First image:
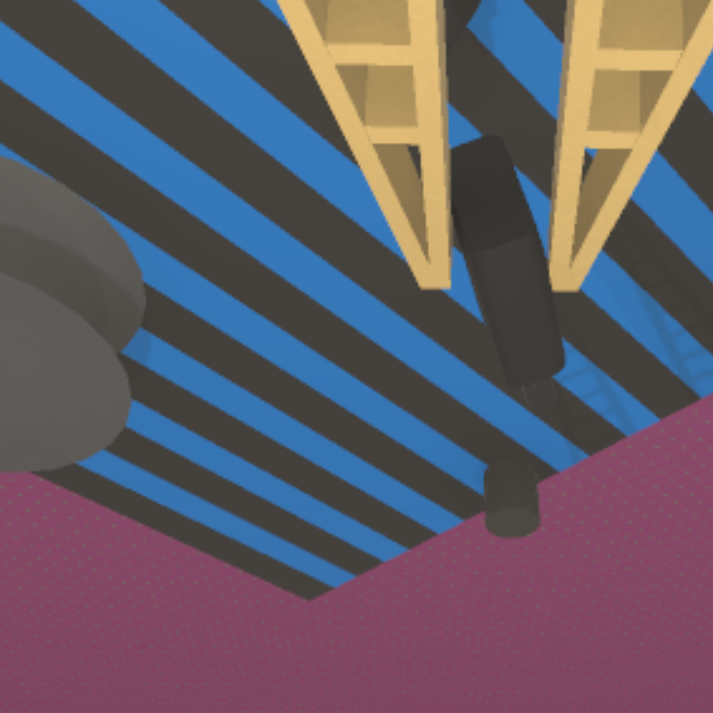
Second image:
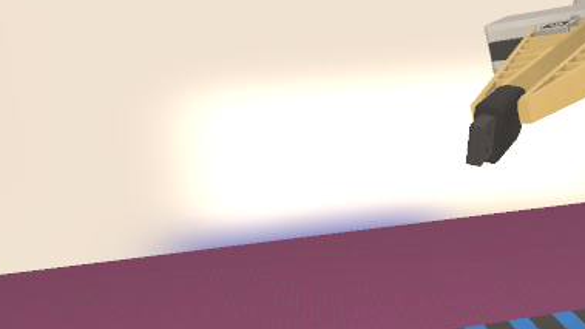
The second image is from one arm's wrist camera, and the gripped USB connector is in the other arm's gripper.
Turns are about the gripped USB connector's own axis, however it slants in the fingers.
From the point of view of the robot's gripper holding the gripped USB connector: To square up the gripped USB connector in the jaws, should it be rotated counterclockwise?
no
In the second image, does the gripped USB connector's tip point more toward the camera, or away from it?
toward
